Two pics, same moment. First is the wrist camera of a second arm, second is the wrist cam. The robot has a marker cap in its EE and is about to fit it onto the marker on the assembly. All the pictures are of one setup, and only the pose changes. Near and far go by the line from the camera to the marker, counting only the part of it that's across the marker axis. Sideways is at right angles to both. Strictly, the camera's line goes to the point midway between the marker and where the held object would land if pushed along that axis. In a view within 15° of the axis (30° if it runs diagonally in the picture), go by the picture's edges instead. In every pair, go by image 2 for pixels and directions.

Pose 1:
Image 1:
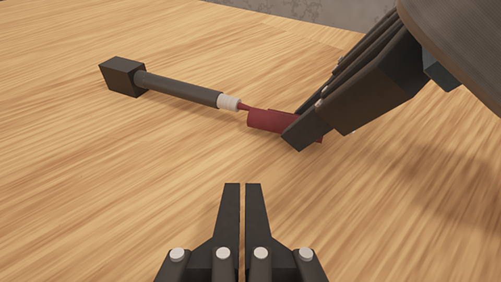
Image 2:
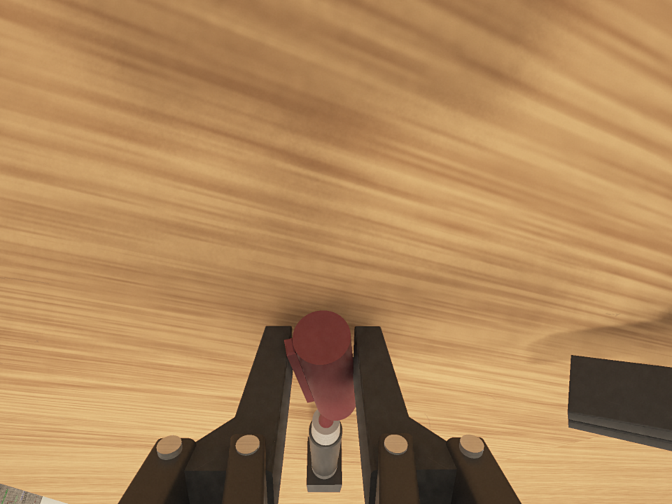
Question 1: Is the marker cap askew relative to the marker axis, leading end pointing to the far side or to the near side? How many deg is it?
0°

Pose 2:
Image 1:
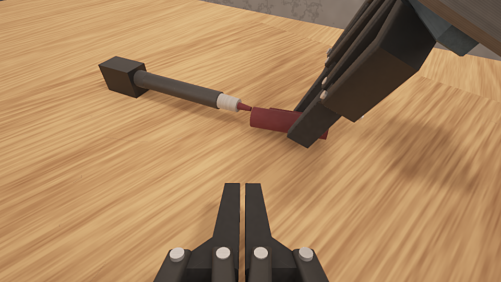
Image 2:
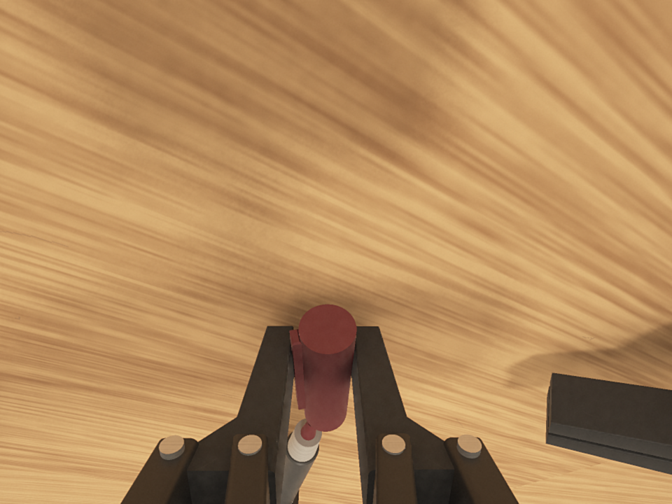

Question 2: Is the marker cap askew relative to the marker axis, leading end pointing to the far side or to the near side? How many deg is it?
4° to the far side

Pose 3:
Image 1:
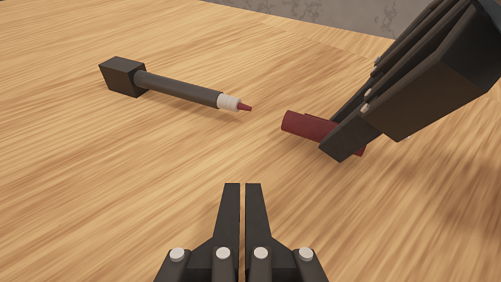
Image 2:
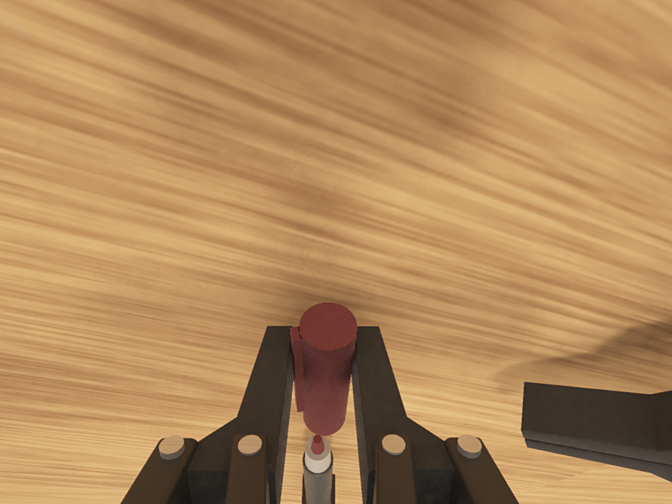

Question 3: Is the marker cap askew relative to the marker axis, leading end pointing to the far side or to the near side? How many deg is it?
2° to the near side

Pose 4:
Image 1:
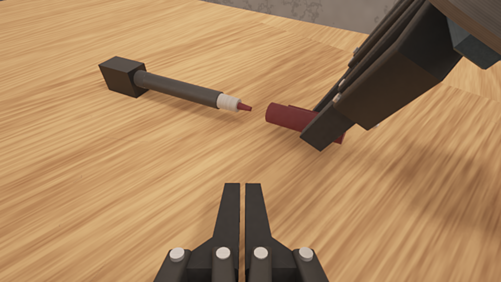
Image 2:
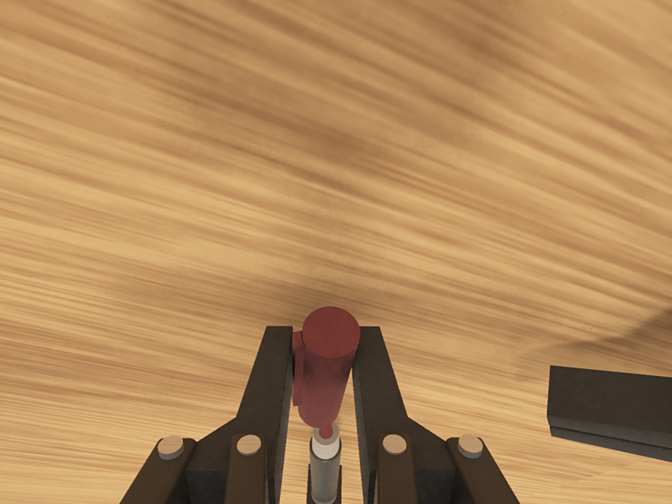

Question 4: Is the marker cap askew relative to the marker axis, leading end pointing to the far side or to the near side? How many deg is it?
2° to the far side

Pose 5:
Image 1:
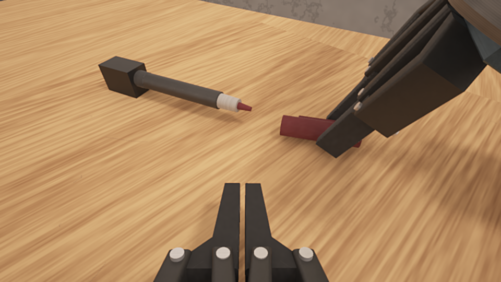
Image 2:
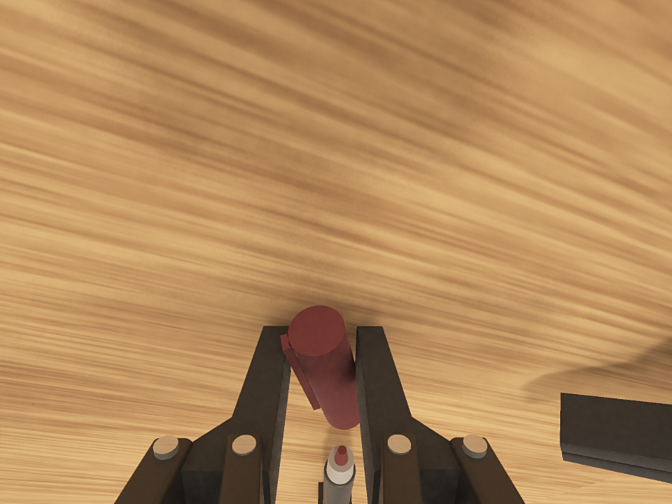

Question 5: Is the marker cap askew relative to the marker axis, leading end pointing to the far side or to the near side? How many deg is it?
2° to the far side
